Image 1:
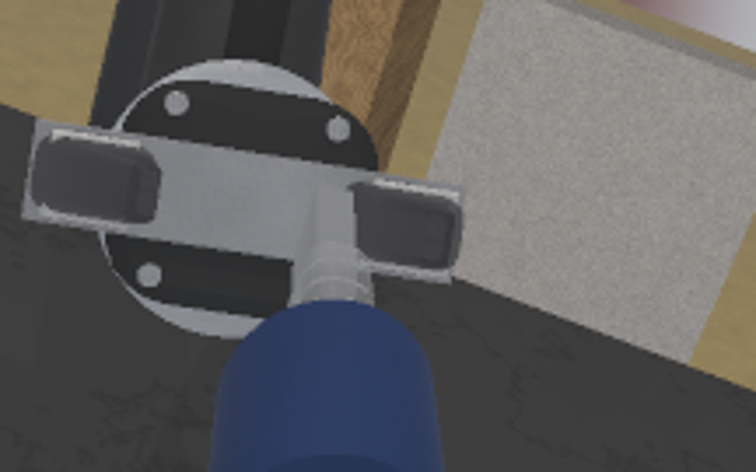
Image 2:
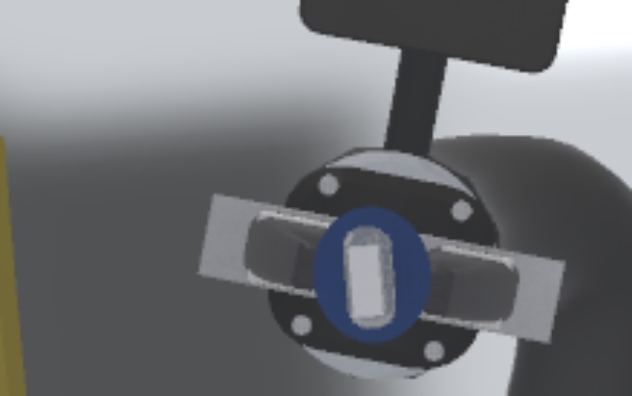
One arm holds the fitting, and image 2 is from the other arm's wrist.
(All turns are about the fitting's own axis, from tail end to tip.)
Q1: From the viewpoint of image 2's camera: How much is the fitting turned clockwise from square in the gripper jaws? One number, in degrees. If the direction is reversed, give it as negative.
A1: -16
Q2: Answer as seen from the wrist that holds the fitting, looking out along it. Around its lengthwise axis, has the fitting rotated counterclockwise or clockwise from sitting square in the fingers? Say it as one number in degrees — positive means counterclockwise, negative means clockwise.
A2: -16
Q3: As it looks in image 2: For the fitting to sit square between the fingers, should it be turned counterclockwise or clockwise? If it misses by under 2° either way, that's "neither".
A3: clockwise
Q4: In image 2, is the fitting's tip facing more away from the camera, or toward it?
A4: toward
